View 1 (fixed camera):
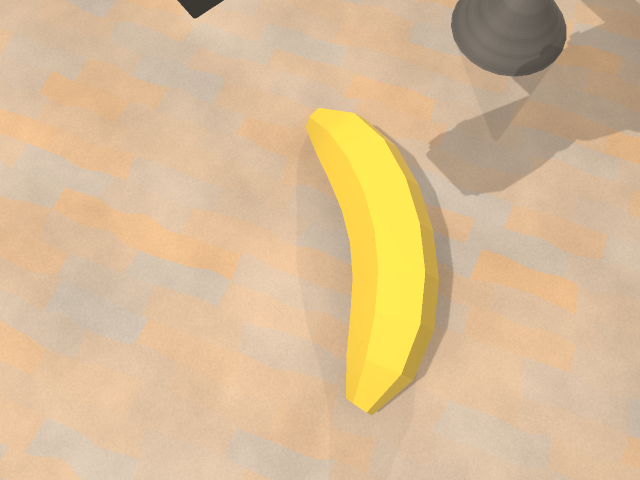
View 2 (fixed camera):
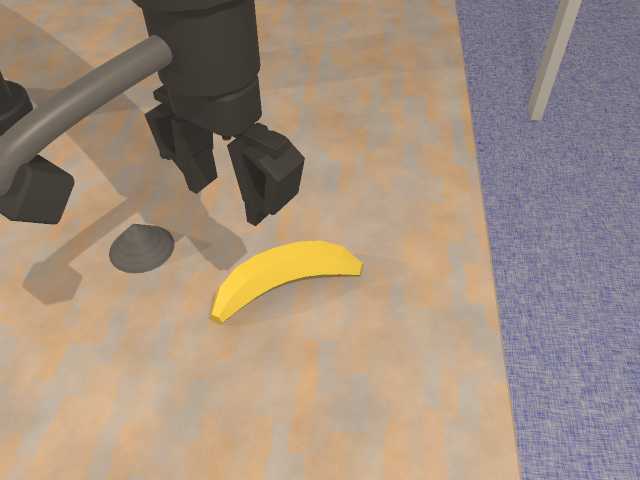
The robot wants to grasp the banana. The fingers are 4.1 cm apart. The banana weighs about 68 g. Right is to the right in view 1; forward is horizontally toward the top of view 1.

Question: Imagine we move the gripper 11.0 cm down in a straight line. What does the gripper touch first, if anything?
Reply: The banana
